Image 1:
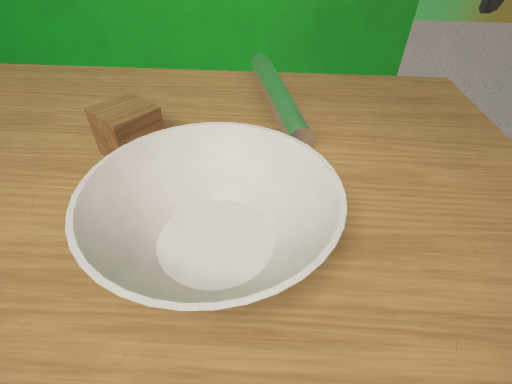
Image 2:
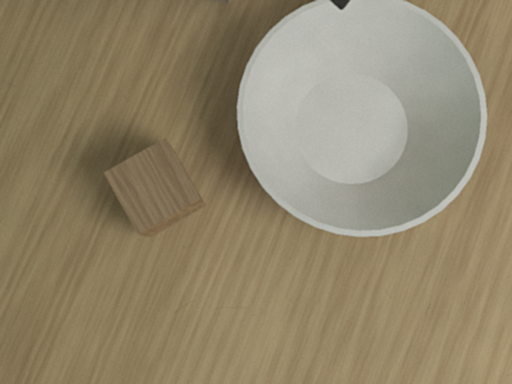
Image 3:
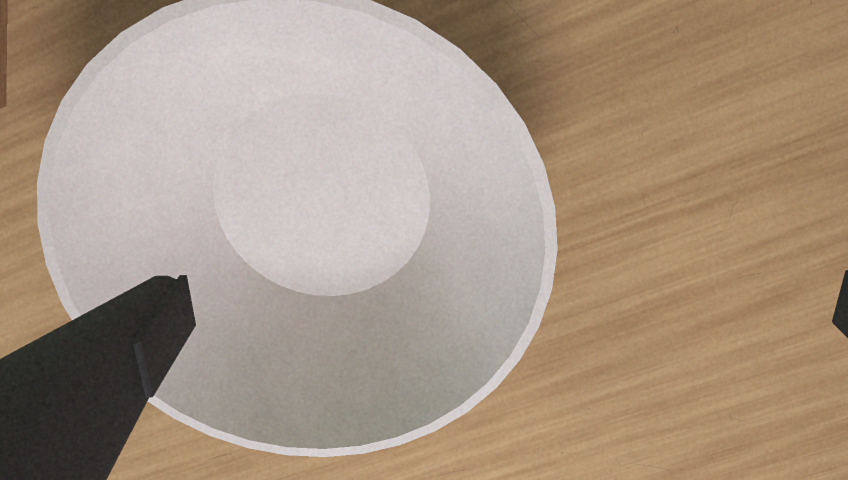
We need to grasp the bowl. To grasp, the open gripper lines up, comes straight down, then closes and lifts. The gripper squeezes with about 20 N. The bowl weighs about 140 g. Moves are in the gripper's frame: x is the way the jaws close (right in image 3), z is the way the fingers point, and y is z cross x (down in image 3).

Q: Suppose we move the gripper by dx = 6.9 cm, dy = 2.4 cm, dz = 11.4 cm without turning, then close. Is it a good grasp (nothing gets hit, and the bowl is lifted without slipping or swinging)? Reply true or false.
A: false
